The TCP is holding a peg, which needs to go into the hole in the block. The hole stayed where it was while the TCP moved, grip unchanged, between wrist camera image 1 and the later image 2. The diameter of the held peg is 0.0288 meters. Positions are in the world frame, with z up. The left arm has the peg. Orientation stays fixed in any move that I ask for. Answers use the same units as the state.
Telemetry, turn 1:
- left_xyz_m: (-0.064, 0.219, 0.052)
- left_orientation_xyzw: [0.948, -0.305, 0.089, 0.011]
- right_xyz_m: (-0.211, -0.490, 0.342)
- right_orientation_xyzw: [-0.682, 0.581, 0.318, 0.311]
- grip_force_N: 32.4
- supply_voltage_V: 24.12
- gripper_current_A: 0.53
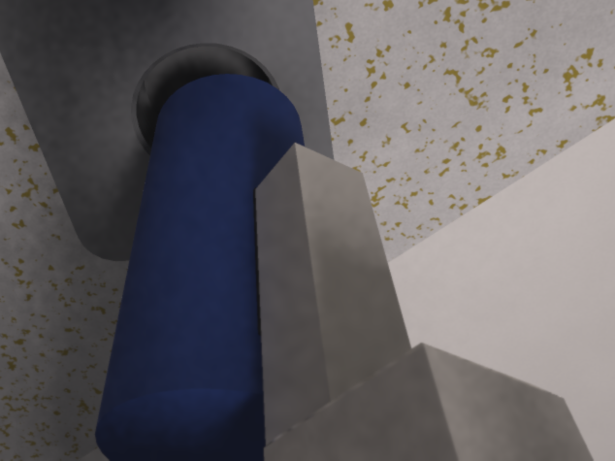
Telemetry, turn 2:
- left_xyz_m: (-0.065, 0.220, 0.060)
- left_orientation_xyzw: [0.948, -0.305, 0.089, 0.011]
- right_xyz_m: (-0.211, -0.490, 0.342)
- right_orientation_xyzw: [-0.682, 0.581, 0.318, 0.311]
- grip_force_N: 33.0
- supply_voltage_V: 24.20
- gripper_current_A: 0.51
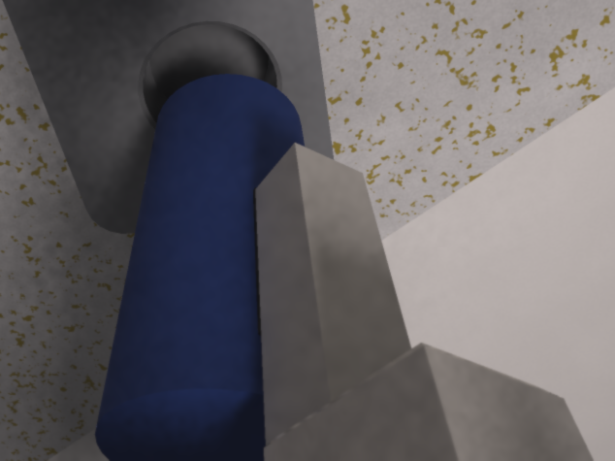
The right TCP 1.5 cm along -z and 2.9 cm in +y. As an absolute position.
(-0.211, -0.461, 0.327)

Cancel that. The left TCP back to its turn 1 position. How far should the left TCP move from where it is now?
(0.001, -0.001, -0.008)
